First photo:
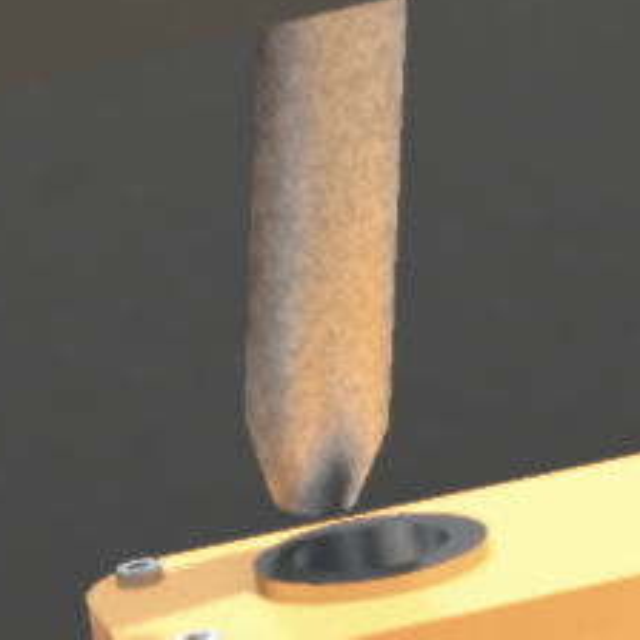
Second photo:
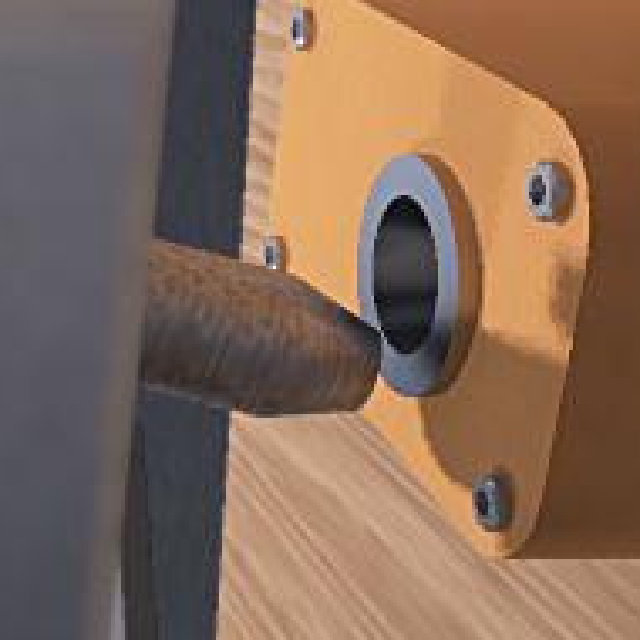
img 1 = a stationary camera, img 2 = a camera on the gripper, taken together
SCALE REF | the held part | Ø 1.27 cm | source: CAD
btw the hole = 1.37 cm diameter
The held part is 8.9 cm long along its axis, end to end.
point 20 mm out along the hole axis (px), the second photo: [170, 275]
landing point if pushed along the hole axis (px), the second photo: [403, 369]
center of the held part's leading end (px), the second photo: [363, 369]
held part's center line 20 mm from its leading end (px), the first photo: [321, 291]
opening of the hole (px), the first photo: [370, 547]
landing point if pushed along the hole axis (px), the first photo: [319, 534]
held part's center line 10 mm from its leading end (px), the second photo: [249, 339]
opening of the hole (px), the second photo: [403, 275]
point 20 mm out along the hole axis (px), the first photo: [336, 327]
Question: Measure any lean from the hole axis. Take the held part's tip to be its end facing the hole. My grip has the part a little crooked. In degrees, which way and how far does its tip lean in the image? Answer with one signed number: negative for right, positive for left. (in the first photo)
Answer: 10.0°
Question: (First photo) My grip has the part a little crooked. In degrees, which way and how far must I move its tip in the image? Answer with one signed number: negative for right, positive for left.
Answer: -10.0°
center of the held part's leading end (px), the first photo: [313, 497]
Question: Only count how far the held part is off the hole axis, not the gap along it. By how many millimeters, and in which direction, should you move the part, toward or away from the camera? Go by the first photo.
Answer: 6.9 mm toward the camera
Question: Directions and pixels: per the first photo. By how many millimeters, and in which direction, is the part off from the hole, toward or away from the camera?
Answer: 6.9 mm away from the camera
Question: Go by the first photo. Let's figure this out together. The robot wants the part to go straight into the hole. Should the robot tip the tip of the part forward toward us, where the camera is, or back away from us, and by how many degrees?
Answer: Forward toward us, 11.6 degrees.
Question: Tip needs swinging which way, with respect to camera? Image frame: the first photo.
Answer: Toward the camera.
